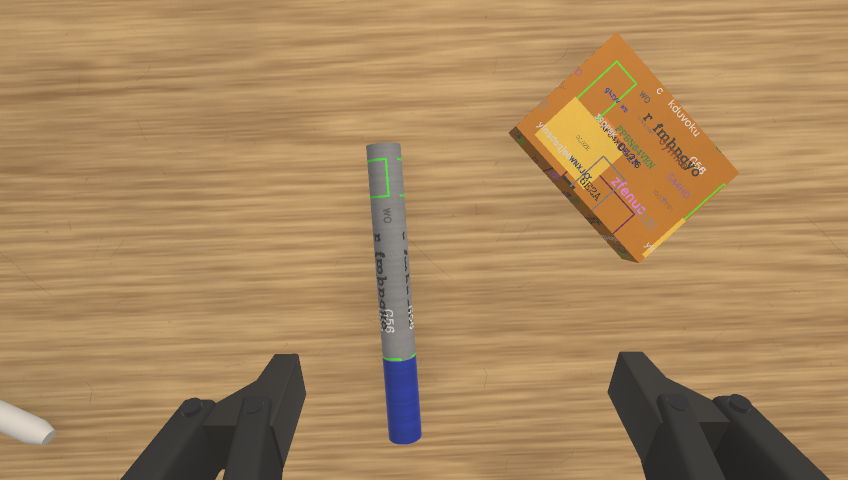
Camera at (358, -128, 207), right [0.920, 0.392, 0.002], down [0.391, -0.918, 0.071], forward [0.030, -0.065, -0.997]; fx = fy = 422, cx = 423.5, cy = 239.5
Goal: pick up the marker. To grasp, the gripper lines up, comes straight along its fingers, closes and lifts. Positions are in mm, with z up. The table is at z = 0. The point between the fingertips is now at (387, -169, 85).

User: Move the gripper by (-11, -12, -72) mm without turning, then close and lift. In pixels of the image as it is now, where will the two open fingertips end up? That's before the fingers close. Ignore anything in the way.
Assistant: (315, 329) and (512, 327)

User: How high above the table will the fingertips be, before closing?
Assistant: 13 mm

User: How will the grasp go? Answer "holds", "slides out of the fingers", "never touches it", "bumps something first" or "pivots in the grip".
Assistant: holds

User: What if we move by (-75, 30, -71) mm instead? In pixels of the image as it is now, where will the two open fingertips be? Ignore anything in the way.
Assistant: (219, 191) and (421, 190)

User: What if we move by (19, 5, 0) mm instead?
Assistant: (369, 384) and (678, 382)
